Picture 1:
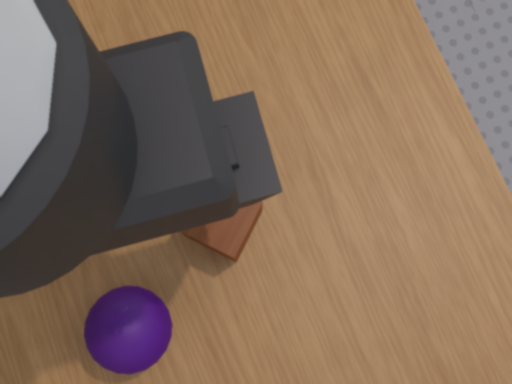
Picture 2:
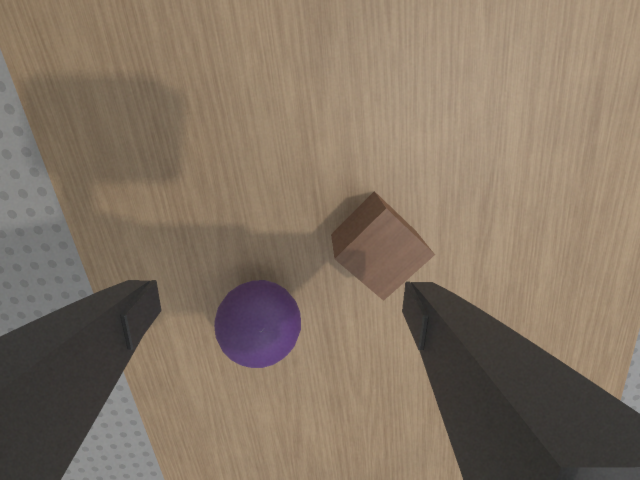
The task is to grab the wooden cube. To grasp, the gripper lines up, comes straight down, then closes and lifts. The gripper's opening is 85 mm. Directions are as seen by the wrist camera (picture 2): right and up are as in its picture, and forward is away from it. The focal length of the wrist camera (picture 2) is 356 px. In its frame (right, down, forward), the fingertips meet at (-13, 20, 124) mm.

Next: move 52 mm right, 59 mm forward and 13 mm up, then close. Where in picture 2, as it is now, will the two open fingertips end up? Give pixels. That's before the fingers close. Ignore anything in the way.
(312, 251) and (476, 252)

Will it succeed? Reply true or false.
true
